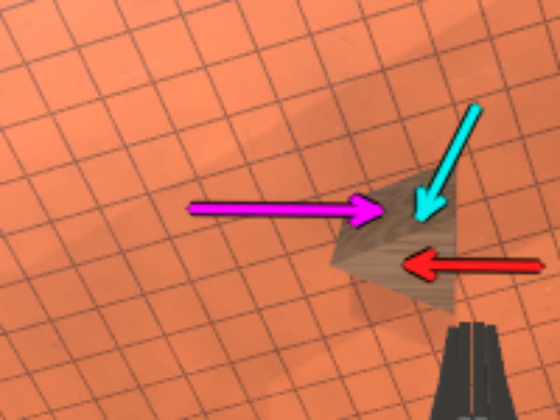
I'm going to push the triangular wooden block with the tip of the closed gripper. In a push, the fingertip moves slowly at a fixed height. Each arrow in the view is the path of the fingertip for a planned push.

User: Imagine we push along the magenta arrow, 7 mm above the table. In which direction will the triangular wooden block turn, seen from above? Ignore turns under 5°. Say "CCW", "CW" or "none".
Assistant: none

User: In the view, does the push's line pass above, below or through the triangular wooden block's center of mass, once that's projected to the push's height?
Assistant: Through it

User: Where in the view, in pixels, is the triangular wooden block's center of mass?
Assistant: (417, 231)

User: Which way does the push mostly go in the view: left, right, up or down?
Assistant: right
